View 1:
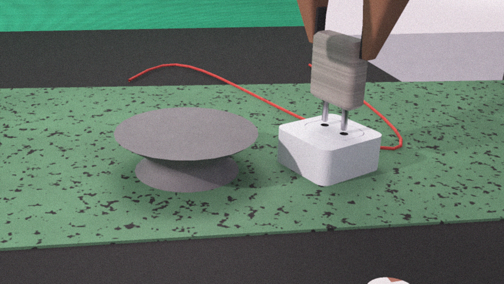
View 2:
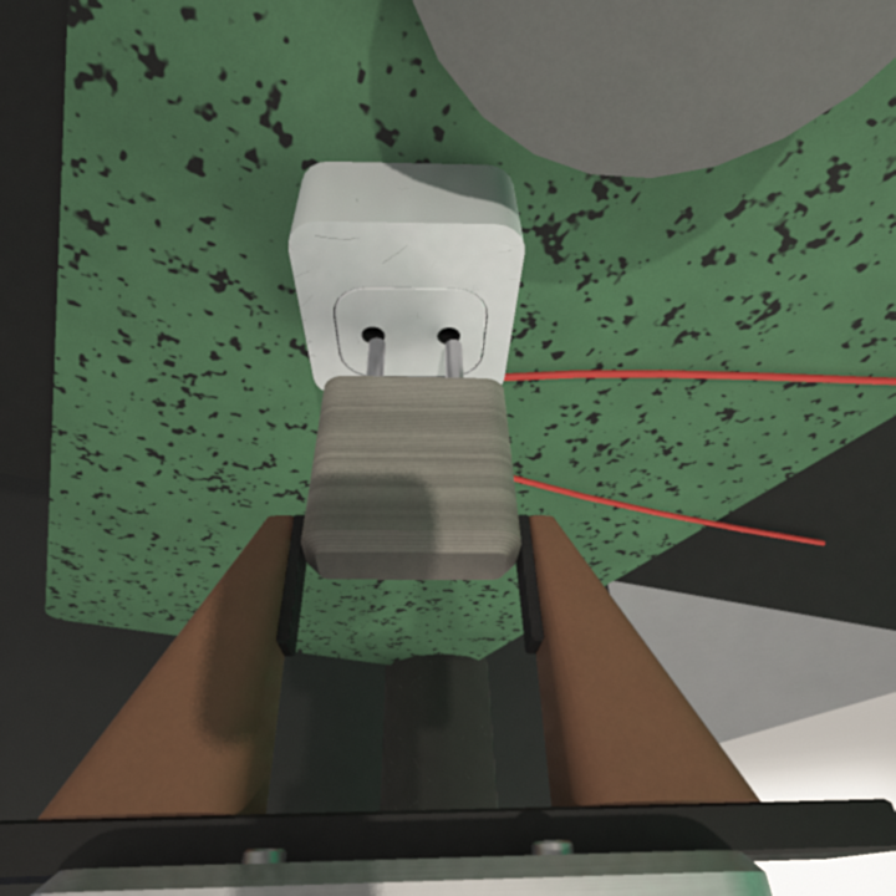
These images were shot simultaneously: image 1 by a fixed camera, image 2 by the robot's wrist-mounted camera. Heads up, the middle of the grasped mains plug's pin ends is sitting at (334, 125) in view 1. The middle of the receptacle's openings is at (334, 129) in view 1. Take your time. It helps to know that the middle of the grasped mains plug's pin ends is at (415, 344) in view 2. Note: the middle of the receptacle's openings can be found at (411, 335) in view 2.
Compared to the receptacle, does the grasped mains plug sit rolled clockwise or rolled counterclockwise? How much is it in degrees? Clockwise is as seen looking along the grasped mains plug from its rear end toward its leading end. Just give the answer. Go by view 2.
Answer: 1° clockwise

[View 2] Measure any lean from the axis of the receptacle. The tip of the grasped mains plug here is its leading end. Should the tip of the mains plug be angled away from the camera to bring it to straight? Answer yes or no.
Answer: no

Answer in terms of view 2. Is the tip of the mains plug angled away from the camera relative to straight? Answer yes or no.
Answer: yes

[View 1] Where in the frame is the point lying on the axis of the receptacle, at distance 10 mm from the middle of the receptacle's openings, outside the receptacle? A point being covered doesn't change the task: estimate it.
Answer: (335, 115)

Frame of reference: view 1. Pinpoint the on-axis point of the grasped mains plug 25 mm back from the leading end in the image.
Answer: (336, 90)

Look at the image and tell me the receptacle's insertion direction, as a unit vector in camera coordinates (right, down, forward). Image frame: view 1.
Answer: [-0.03, 0.92, 0.38]

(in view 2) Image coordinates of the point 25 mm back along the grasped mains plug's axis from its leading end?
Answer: (414, 418)

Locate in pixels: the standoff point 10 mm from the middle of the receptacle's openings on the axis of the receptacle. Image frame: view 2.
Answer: (410, 364)

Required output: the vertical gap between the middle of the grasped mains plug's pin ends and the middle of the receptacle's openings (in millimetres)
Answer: 2

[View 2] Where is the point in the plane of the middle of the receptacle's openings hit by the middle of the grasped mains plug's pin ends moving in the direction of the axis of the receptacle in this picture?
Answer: (415, 337)

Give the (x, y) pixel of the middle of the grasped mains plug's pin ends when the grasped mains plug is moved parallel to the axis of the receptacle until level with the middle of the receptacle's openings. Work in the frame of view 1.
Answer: (333, 128)

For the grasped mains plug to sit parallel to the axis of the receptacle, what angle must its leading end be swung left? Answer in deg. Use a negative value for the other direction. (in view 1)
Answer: 1

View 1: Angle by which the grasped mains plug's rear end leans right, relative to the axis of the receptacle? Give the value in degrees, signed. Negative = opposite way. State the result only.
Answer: -1
